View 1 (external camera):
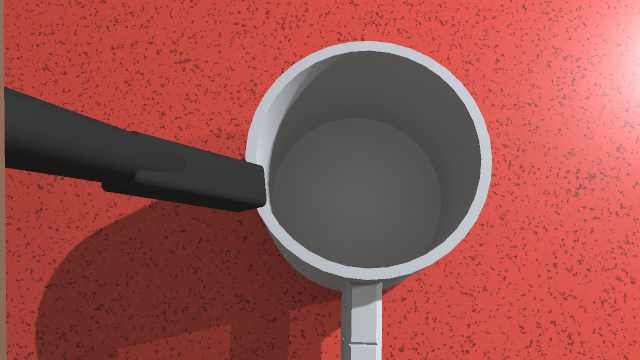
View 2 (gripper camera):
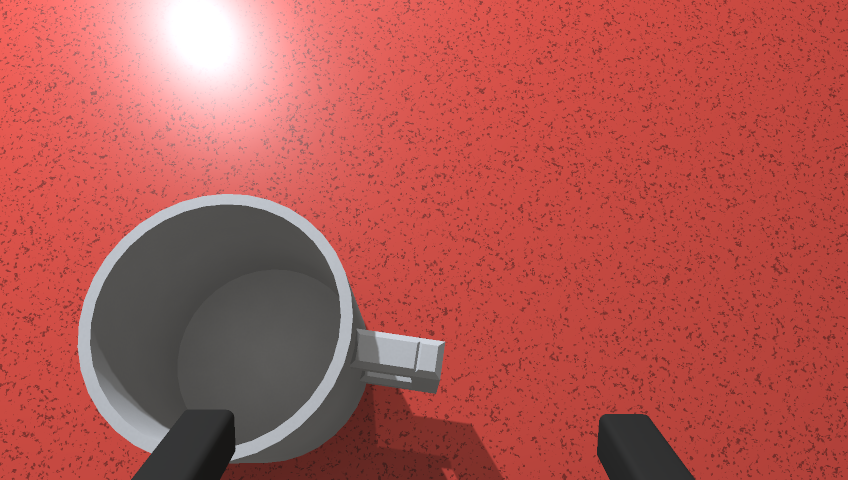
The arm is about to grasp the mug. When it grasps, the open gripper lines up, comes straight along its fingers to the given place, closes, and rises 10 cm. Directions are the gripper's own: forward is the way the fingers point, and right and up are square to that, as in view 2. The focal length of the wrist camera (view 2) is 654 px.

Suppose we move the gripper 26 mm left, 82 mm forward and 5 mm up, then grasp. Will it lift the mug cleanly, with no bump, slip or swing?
Yes

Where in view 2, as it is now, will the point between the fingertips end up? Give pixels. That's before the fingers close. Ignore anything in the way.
[333, 286]

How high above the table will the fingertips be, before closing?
71 mm

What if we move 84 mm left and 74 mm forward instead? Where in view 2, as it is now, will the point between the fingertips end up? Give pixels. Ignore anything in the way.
[133, 308]

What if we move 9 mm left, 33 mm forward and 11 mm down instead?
[380, 408]

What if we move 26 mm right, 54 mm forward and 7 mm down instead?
[513, 360]

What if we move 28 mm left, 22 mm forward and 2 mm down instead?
[286, 393]

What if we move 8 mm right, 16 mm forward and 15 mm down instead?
[452, 461]

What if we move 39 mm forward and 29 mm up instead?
[419, 237]

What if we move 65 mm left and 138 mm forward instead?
[254, 260]
